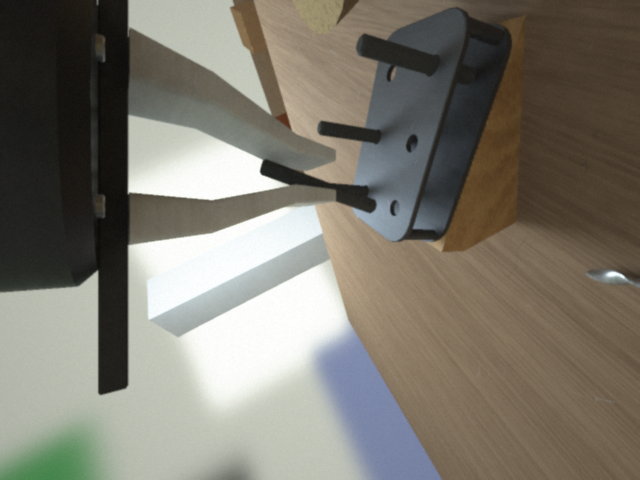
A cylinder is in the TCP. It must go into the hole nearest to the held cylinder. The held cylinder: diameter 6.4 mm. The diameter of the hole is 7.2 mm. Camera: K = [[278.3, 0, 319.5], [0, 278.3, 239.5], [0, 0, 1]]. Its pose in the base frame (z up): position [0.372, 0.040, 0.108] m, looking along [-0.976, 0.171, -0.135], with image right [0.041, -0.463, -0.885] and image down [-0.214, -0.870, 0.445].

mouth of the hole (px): [394, 208]
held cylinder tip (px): [373, 207]
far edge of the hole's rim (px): [389, 207]
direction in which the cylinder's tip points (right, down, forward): [0.90, 0.26, 0.34]
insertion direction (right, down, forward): [0.93, 0.00, 0.37]
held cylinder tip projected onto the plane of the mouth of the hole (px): [393, 208]

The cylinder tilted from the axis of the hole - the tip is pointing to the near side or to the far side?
near side

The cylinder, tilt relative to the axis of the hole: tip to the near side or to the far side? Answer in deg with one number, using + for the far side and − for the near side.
-3

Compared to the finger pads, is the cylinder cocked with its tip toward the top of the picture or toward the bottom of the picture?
down

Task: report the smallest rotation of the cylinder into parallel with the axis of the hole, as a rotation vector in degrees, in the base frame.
[14, -4, -3]

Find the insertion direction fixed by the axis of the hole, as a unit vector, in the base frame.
[-0.32, -0.37, -0.87]

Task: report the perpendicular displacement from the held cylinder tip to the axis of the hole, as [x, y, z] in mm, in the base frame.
[0.7, -0.3, -0.1]

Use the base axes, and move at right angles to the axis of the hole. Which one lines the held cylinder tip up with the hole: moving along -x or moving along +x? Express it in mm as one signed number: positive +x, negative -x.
0.7

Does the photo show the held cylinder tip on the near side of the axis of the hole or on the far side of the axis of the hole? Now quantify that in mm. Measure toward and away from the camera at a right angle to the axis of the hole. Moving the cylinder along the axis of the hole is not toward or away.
0.7 mm to the far side

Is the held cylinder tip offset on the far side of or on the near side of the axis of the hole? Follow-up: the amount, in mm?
0.7 mm to the far side
